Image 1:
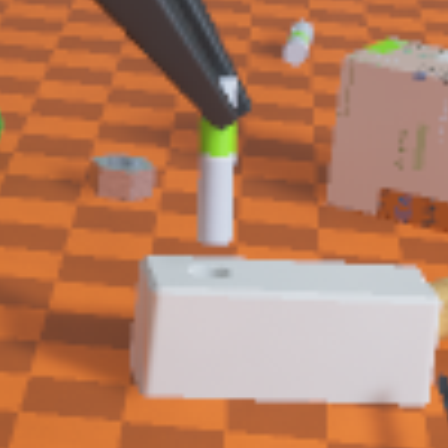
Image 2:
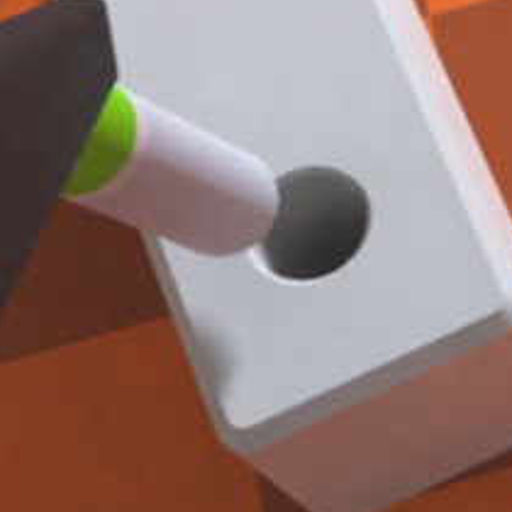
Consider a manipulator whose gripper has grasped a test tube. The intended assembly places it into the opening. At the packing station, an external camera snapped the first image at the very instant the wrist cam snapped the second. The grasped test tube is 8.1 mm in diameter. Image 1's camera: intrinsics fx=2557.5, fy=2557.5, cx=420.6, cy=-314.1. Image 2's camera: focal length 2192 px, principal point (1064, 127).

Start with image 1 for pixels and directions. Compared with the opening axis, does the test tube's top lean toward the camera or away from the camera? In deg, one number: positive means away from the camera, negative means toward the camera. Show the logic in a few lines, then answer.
If it were straight, the test tube would be seen about 73° from end-on
It's seen about 84° from end-on
Its top leans 84 - 73 = 11° away from the camera, so its leading end points toward the camera
So: 11
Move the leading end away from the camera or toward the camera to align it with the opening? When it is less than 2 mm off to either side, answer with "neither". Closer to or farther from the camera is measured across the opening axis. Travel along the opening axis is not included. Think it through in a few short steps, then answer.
Image 1: leading end at (214, 242), opening at (209, 271)
Image 2: leading end at (232, 207), opening at (307, 224)
Let g be the gap along the axis, d the offset away from image 1's camera, and s the offset to the right in image 1
s ≈ 0.2 mm
In image 1 it looks 6.6 mm out along the axis: 0.95 g + 0.31 d = 6.6
In image 2 it looks -3.2 mm across the axis (right is positive): -0.9 d + 0.44 s = -3.2
Solving: g = 5.8 mm, d = 3.7 mm
So: Toward
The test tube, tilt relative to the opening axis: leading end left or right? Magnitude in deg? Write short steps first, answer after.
Leading end at (214, 242)
30 mm back along its center line: (218, 109)
If it were straight, that would be at (228, 114)
The difference has a component of 11.1 px left
At about 4.37 px/mm, that's 11.1 / 4.37 = 2.5 mm
Its top leans asin(2.5 / 30) = 5° that way, so its leading end points right
So: Right, 5 degrees
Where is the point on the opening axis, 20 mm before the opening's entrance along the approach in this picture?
(219, 186)
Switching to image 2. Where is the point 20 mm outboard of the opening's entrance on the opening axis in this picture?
(216, 118)
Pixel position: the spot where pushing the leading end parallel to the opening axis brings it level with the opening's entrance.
(258, 235)
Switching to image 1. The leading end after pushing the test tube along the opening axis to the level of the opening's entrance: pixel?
(211, 266)
